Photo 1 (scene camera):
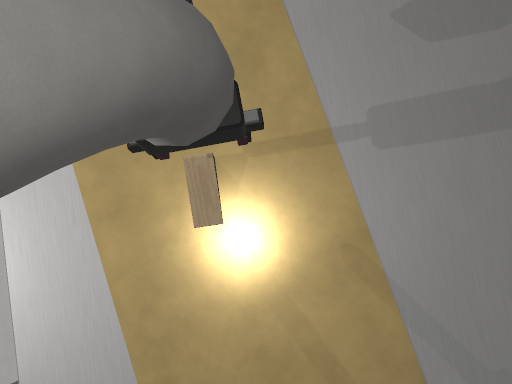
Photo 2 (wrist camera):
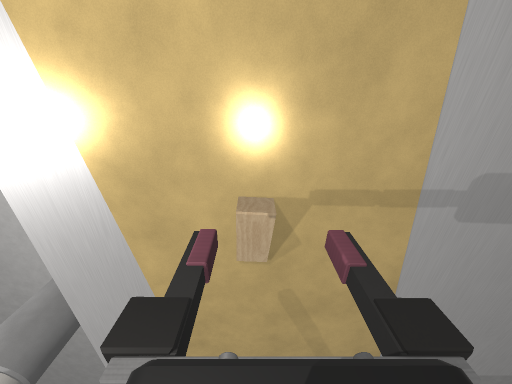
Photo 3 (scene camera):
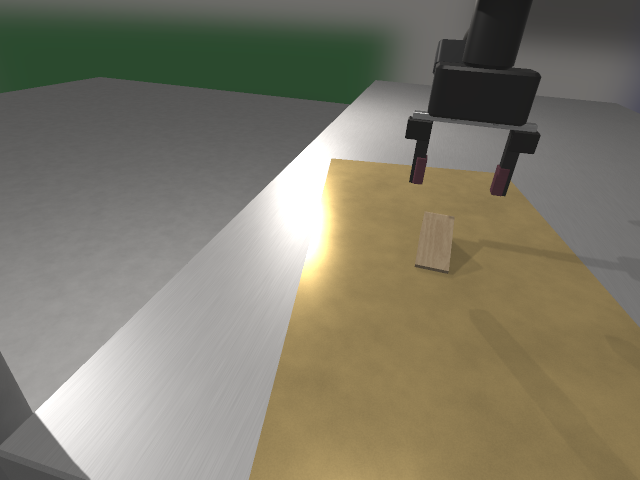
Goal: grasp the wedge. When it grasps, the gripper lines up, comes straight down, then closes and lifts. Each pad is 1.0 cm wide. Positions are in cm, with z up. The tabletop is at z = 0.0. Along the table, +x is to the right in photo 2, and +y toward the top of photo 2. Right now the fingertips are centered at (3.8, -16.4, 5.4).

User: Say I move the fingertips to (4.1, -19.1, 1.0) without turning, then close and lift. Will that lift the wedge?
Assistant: Yes.

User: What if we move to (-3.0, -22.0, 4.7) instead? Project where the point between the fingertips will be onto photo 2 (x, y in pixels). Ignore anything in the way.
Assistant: (175, 294)

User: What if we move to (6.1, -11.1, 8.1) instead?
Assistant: (347, 166)
